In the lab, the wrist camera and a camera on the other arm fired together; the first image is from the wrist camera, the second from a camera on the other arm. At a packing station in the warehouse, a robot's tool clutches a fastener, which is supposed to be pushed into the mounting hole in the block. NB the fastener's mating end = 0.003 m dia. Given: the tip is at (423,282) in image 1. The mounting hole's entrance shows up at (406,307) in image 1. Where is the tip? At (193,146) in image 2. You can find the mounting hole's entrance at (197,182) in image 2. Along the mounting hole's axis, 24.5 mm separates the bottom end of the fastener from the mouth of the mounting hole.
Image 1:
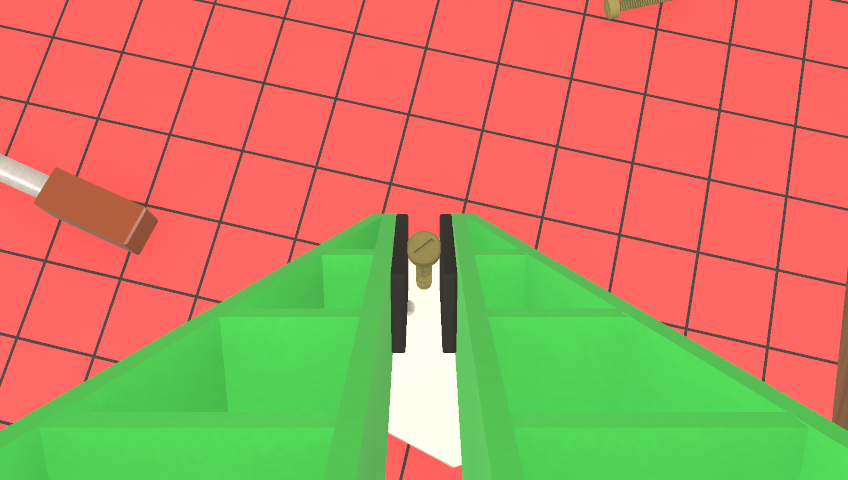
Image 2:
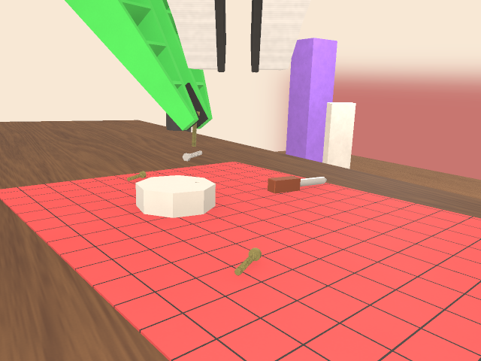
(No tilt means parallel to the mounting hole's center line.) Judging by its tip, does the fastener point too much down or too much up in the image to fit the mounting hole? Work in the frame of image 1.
down

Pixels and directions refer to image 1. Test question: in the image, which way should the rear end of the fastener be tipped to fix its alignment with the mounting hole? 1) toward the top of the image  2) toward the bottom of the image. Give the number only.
2

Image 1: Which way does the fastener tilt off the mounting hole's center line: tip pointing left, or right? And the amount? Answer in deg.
0 degrees

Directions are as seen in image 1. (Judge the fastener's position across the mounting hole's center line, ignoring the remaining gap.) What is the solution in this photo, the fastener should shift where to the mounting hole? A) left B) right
A

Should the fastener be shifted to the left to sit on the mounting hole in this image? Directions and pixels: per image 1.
Yes

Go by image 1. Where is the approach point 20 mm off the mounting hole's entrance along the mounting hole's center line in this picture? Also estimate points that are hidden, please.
(404,287)

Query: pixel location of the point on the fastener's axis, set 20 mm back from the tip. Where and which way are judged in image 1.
(423,250)

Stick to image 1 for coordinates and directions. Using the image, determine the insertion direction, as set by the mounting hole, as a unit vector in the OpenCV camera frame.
[0.00, 0.27, 0.96]

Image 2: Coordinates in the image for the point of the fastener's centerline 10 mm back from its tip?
(194,130)

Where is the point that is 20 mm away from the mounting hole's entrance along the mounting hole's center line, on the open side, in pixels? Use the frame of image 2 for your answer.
(197,152)

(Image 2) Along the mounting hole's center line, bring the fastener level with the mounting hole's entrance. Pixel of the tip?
(193,183)

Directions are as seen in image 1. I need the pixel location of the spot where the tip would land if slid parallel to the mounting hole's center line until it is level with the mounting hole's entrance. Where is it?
(424,307)
